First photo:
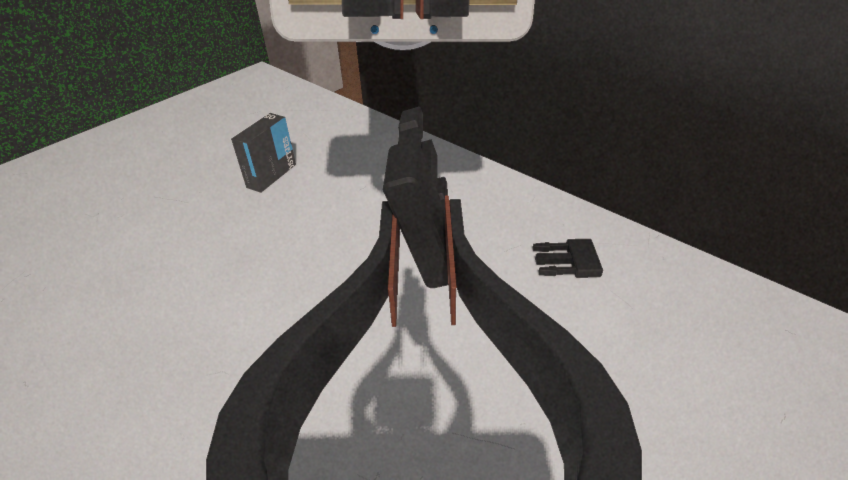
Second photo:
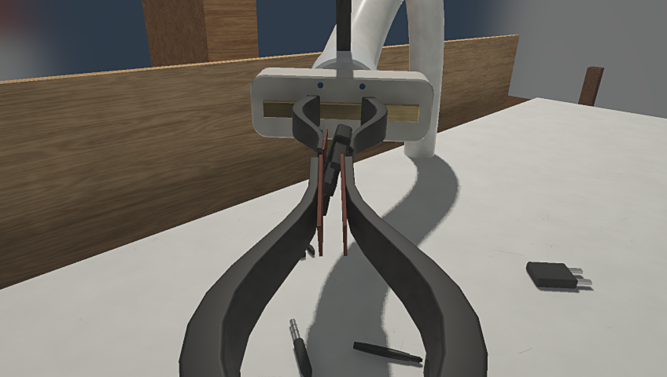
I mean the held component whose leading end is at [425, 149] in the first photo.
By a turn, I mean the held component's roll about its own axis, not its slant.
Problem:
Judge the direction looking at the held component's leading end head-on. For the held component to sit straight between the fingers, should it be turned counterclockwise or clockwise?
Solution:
counterclockwise
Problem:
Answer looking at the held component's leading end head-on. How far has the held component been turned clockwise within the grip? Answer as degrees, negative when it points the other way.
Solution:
+17
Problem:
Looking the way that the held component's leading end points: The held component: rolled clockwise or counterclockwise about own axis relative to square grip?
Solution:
counterclockwise
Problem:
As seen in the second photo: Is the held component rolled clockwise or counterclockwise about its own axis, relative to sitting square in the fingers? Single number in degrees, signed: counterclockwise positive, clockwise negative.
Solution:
-17
